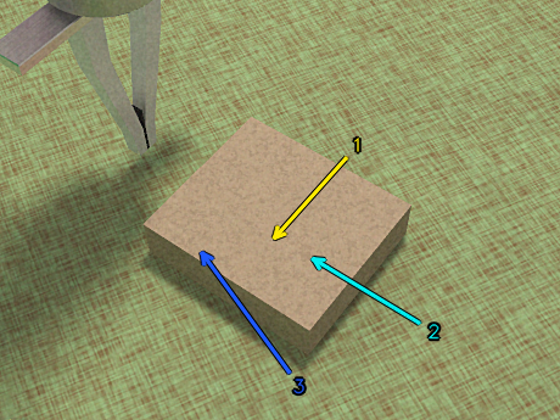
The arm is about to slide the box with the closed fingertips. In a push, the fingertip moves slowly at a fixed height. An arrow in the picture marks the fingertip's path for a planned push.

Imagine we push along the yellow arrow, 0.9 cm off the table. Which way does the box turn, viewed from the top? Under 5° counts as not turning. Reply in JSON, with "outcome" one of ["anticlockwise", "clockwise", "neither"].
{"outcome": "neither"}
